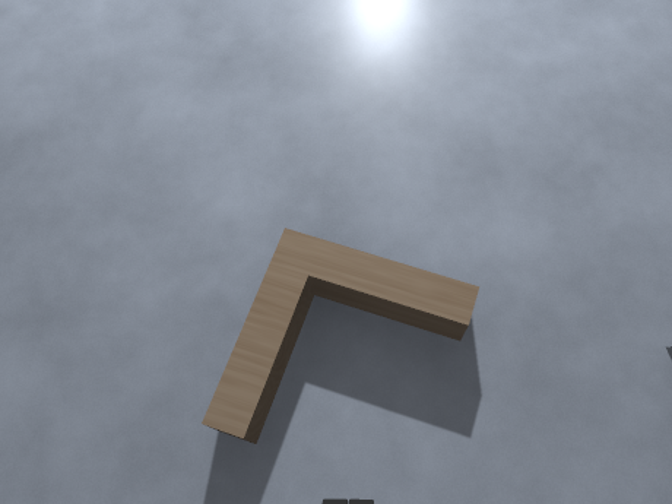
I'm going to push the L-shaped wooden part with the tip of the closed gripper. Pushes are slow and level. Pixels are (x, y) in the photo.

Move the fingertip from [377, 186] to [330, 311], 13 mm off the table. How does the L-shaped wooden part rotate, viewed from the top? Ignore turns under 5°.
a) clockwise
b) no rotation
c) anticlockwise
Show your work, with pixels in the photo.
In the photo, it goes mostly down.
The center of mass is at [325, 315].
The push's line passes through the center of mass.
Pushing down, through the center of mass, slides it with almost no turn.
Answer: b
